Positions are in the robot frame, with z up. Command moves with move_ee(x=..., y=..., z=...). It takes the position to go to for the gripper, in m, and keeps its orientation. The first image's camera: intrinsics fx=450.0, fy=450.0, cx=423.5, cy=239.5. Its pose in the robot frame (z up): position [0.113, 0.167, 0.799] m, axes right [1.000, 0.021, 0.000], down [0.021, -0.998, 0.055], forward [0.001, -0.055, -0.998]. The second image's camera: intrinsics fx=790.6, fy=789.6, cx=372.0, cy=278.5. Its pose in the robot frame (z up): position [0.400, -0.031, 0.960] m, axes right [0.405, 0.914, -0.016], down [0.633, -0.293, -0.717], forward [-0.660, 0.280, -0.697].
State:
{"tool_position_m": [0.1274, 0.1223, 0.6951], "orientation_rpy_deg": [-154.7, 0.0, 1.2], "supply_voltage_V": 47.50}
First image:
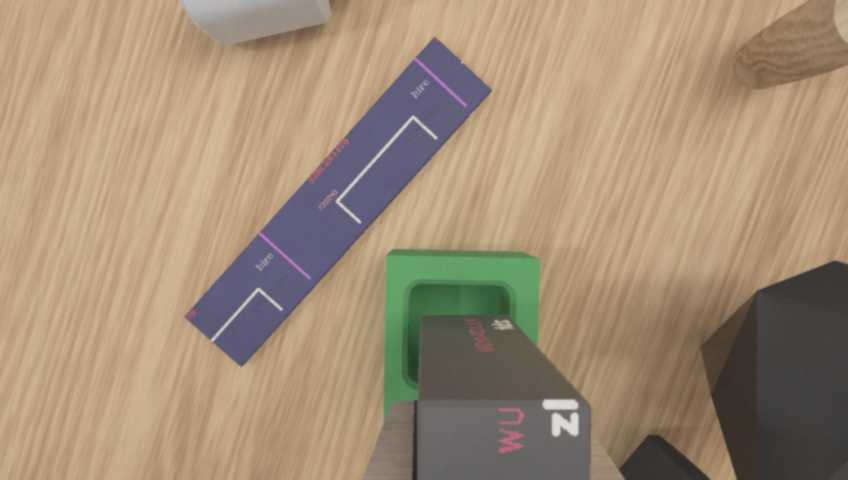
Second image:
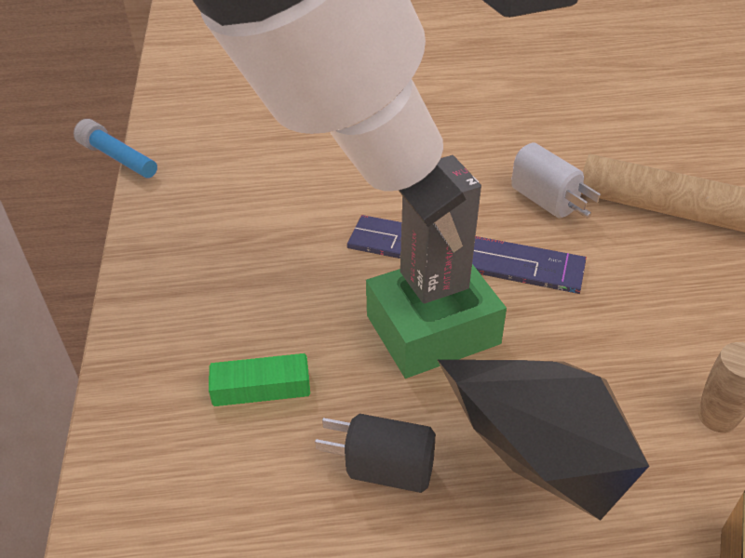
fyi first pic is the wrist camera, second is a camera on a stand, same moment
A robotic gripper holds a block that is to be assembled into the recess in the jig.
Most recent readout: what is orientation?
[-154.7, 0.0, 1.2]

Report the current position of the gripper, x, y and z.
[0.1274, 0.1223, 0.6951]

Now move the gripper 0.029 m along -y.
move_ee(x=0.1274, y=0.0933, z=0.6951)
